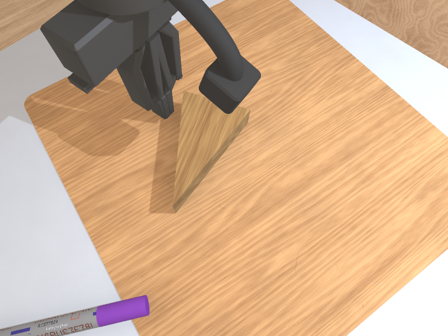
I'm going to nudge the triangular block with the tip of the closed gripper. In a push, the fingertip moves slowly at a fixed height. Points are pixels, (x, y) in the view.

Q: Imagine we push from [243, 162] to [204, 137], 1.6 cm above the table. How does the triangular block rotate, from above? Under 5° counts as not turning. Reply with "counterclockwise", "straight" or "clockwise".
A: straight
